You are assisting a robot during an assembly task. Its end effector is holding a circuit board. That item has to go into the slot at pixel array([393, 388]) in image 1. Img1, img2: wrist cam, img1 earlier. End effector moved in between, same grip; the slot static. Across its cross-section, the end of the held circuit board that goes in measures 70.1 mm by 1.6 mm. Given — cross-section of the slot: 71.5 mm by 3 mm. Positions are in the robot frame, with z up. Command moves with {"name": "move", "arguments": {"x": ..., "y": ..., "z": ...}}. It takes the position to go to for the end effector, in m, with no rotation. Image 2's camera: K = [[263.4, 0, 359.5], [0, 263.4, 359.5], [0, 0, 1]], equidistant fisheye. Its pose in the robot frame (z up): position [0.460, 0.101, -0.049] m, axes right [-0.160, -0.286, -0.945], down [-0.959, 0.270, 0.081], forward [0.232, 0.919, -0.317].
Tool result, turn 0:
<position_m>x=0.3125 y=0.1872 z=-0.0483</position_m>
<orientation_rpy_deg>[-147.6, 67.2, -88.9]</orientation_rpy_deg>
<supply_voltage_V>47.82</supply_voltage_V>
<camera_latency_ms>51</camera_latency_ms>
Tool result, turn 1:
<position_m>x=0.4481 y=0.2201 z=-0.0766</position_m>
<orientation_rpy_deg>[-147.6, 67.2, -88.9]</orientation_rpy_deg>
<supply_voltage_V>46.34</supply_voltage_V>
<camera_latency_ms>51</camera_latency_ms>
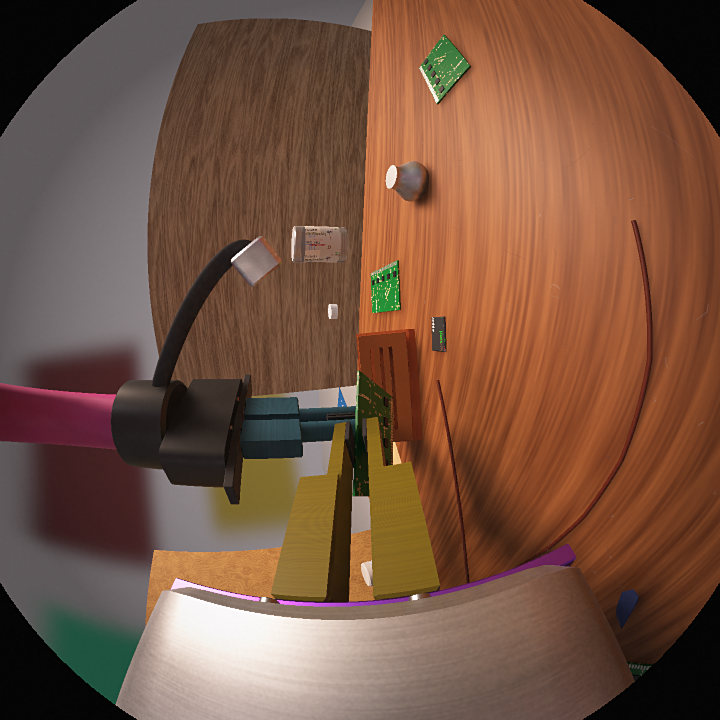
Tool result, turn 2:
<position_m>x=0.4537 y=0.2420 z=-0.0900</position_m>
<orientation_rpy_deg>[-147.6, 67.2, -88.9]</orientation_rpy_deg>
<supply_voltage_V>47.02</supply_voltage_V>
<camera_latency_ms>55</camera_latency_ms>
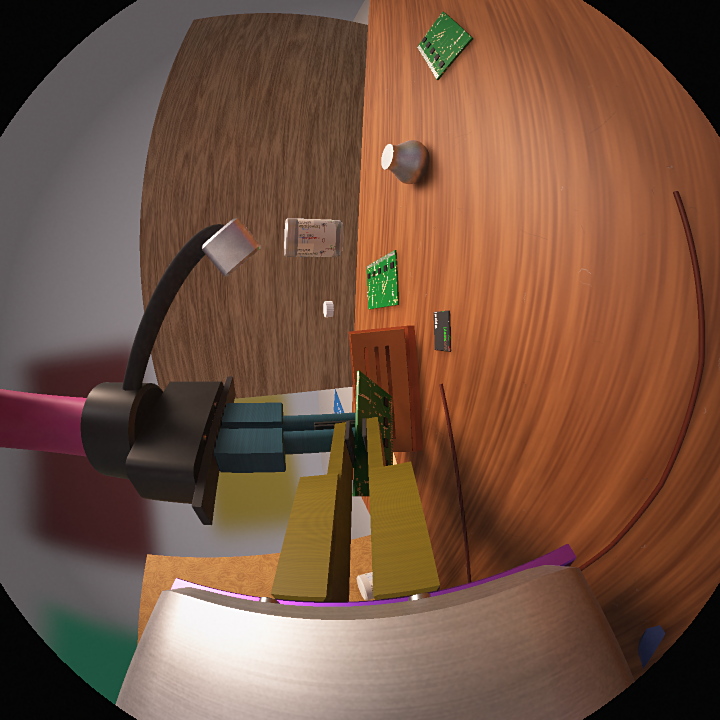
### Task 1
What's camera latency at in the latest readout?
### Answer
55 ms

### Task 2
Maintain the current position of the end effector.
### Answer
{"name": "move", "arguments": {"x": 0.4537, "y": 0.2420, "z": -0.0900}}

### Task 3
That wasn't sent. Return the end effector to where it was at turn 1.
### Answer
{"name": "move", "arguments": {"x": 0.4481, "y": 0.2201, "z": -0.0766}}
